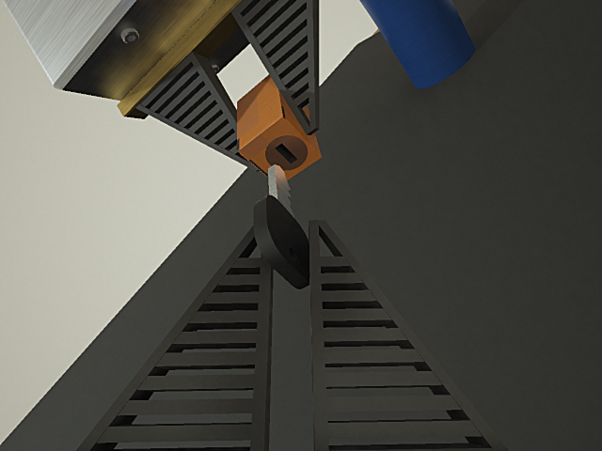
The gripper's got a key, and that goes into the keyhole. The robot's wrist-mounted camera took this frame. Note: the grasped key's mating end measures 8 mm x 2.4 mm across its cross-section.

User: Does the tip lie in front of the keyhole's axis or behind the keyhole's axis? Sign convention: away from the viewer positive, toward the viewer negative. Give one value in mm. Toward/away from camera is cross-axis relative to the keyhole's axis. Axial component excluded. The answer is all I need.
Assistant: -2.1
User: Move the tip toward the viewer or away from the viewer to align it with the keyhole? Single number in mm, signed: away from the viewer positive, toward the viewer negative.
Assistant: 2.1
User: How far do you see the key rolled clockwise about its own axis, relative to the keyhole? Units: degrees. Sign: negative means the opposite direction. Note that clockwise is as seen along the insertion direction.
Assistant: 6
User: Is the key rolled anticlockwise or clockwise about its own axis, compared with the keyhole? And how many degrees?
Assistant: Clockwise, 6 degrees
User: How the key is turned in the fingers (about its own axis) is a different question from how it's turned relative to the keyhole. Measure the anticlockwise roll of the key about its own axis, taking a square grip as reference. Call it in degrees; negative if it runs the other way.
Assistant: 31
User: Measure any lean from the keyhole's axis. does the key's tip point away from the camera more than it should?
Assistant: yes
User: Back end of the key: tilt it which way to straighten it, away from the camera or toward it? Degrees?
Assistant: Away from the camera, 8°
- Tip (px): (278, 170)
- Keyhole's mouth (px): (286, 153)
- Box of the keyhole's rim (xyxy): [274, 142, 298, 164]
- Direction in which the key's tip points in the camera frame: [-0.11, -0.64, 0.76]
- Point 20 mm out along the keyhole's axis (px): (293, 195)
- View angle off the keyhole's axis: 36 degrees
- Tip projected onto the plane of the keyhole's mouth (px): (275, 149)
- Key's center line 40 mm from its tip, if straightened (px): (292, 285)
